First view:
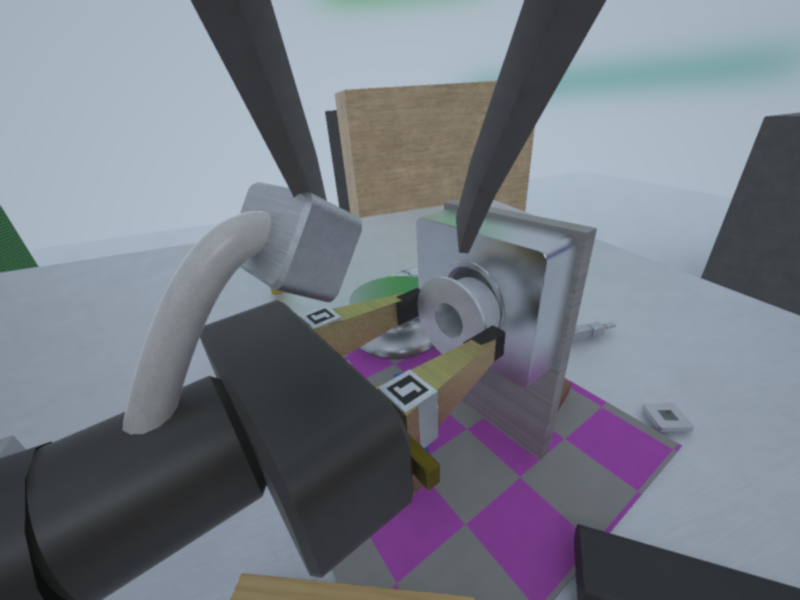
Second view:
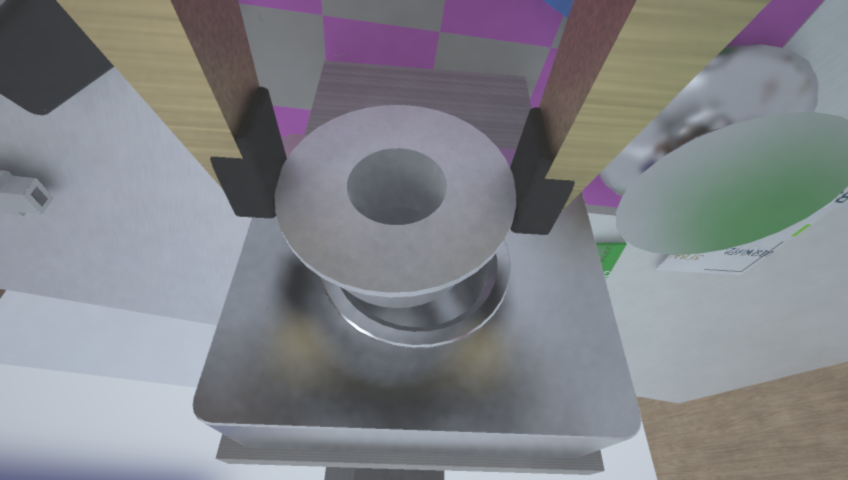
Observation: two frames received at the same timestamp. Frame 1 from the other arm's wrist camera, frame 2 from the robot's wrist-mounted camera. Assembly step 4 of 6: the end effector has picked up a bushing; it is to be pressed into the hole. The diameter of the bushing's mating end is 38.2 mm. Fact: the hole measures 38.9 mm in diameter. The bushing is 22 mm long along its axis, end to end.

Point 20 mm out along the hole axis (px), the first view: [446, 311]
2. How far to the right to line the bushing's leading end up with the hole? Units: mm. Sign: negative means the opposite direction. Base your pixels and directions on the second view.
4.8
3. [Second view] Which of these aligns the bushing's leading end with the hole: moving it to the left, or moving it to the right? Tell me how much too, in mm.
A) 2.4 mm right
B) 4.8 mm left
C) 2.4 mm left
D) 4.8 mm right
D
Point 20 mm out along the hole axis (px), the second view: [421, 205]
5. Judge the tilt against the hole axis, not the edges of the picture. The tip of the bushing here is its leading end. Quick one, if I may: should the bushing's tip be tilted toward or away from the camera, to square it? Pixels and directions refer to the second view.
Toward
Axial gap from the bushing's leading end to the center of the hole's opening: 2.1 mm
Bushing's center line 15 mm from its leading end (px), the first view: [456, 316]
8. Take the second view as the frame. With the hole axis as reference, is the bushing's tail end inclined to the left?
Yes
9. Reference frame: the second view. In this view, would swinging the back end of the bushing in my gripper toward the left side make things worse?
Yes
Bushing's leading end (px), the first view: [473, 307]
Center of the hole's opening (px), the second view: [416, 254]
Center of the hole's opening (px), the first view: [469, 299]
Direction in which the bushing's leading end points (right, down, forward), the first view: [0.76, -0.33, 0.56]
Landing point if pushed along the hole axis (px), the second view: [399, 244]
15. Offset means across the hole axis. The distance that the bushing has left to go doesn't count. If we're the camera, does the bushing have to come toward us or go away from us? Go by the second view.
toward us
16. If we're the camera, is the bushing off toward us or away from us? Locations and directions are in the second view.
away from us
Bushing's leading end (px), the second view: [399, 240]
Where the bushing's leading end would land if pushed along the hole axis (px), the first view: [475, 306]
